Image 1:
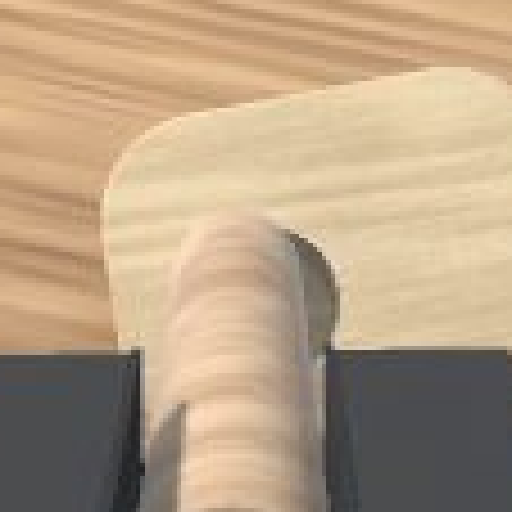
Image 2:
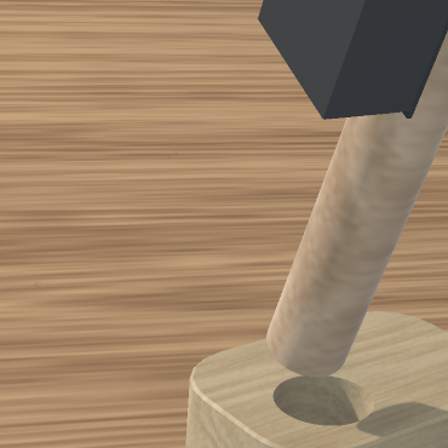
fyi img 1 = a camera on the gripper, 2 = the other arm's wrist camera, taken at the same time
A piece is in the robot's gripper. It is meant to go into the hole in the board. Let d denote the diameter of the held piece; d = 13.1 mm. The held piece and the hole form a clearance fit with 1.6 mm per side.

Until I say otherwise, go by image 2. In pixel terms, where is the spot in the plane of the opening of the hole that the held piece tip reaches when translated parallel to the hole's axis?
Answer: (301, 396)
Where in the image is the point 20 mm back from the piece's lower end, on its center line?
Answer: (342, 256)
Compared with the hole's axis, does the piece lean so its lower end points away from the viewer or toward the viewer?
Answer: away
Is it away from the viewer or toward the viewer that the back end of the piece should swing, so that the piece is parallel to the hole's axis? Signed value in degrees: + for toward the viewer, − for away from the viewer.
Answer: -19
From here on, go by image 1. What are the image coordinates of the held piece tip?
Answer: (237, 273)
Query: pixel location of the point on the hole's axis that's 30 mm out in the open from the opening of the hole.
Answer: (266, 269)
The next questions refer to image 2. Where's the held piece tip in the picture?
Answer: (306, 345)
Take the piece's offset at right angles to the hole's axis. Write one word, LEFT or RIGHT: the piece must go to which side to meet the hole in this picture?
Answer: RIGHT
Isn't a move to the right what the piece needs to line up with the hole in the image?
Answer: Yes
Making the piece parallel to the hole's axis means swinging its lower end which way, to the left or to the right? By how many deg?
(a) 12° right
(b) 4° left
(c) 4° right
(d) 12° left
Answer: a
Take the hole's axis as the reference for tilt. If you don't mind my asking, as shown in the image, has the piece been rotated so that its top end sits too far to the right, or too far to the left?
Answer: Its top end sits 12° too far to the right.
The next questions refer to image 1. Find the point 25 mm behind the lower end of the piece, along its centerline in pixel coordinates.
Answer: (236, 349)
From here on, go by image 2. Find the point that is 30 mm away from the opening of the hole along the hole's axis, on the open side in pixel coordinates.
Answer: (342, 226)
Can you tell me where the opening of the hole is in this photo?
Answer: (323, 399)
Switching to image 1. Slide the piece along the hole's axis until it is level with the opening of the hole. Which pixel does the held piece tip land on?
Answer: (238, 283)
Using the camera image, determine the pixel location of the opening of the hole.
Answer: (265, 302)
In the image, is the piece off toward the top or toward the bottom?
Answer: Top
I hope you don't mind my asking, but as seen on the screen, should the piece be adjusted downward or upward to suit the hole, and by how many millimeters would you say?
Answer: Downward, 2 mm
